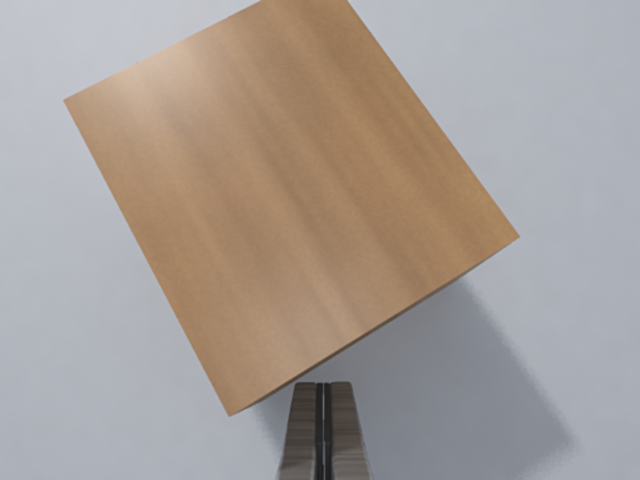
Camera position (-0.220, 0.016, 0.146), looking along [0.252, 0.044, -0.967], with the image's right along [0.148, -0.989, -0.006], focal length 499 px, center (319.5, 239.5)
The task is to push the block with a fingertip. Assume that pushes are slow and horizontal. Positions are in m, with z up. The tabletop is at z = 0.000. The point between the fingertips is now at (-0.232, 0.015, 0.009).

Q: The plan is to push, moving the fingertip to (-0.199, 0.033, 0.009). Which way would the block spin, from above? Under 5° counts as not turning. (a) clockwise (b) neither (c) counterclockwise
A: a
